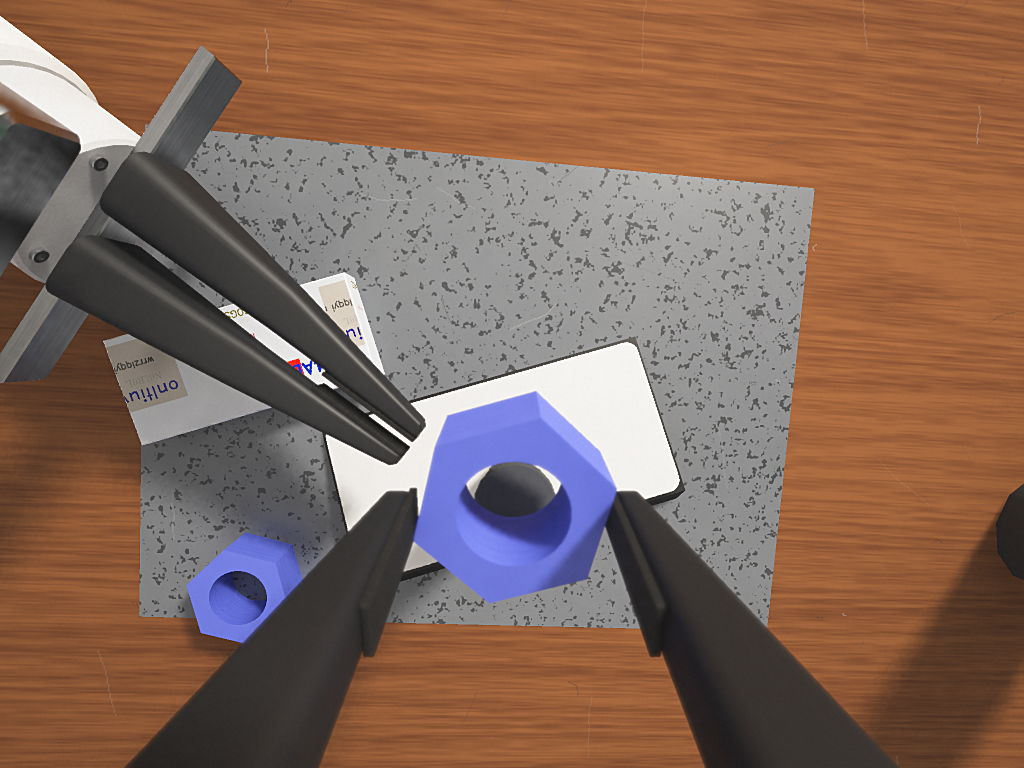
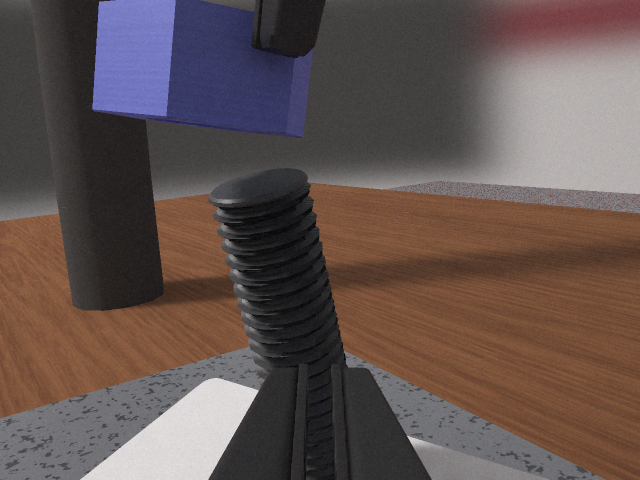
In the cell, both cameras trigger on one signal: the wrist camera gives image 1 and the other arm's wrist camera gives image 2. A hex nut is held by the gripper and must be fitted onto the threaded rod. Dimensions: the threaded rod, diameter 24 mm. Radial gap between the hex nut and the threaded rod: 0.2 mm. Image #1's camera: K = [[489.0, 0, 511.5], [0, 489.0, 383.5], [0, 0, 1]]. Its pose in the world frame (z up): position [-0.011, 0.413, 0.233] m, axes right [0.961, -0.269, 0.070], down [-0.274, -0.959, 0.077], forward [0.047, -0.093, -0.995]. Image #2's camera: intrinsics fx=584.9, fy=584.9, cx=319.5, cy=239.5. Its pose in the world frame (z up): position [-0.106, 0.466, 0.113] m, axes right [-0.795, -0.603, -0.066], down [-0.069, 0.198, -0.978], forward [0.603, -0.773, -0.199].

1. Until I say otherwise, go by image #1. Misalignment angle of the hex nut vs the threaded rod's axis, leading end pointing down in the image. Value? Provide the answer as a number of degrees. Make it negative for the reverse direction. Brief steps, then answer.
Leading end at (513, 473)
20 mm back along its center line: (513, 514)
If it were straight, that would be at (514, 478)
The difference has a component of 36.5 px down in the image
At about 4.87 px/mm, that's 36.5 / 4.87 = 7.5 mm
Its rear end leans asin(7.5 / 20) = 22° that way, so its leading end points up in the image
So: -22

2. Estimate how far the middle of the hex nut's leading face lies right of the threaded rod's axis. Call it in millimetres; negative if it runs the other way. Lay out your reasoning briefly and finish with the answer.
Leading end at (513, 473), threaded rod at (515, 504)
Gap along the axis ≈ 15.9 mm
Pushed straight on, it lands at (512, 470)
Its miss has a component of 3.0 px left
Scale that way ≈ 3.56 px/mm
Offset = 3.0 / 3.56 = 0.8 mm
So: -0.8

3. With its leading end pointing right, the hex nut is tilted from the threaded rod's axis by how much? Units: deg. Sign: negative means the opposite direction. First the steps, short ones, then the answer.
Leading end at (513, 473)
20 mm back along its center line: (513, 514)
If it were straight, that would be at (514, 478)
The difference has a component of 1.1 px left
At about 4.77 px/mm, that's 1.1 / 4.77 = 0.2 mm
Its rear end leans asin(0.2 / 20) = 1° that way, so its leading end points right
So: 1

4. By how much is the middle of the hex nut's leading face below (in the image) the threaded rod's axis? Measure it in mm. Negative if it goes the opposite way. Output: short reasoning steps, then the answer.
Leading end at (513, 473), threaded rod at (515, 504)
Gap along the axis ≈ 15.9 mm
Pushed straight on, it lands at (512, 470)
Its miss has a component of 34.1 px up in the image
Scale that way ≈ 3.63 px/mm
Offset = 34.1 / 3.63 = 9.4 mm
So: -9.4
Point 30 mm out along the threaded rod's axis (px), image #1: (518, 520)
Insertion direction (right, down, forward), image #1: [-0.01, 0.13, 0.99]
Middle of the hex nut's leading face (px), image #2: (205, 125)
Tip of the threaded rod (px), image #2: (257, 182)
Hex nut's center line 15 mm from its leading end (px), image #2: (211, 52)
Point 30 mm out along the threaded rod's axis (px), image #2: (225, 47)
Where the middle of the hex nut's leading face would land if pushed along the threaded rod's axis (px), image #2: (224, 196)
